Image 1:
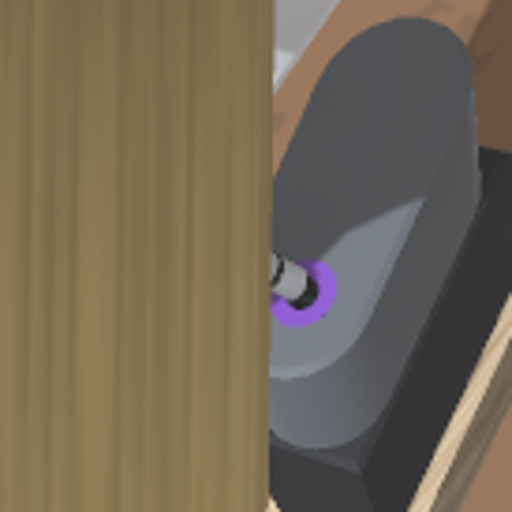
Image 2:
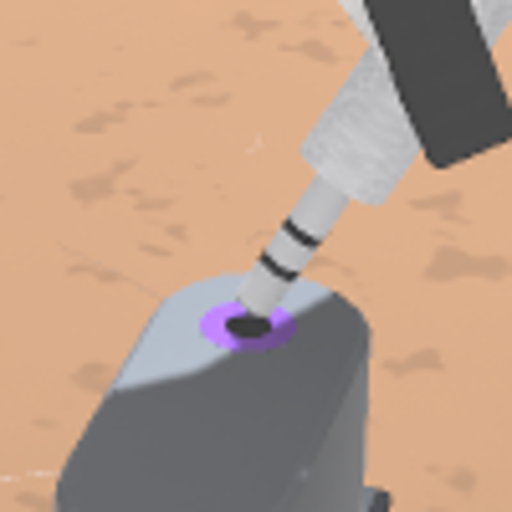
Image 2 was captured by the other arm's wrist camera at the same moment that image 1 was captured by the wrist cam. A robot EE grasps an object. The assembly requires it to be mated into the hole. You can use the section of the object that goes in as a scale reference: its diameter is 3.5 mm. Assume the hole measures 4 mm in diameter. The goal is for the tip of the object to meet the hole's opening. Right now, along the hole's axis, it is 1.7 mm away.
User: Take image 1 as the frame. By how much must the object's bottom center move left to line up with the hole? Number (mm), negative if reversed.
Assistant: -0.1

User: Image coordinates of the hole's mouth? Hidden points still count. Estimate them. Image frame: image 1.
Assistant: (302, 293)

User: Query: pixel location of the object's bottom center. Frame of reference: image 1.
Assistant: (299, 285)

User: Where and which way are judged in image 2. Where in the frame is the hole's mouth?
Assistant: (248, 326)

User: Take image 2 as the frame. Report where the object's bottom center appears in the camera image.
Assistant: (250, 308)

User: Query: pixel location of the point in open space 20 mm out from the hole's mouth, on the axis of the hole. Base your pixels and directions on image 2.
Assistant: (253, 113)

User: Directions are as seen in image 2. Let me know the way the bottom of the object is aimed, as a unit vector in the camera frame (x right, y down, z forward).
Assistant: [-0.54, 0.77, 0.34]

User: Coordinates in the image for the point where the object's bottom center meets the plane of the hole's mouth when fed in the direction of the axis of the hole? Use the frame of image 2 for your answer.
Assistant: (249, 326)

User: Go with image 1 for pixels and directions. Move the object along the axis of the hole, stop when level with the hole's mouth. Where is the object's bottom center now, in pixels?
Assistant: (301, 293)
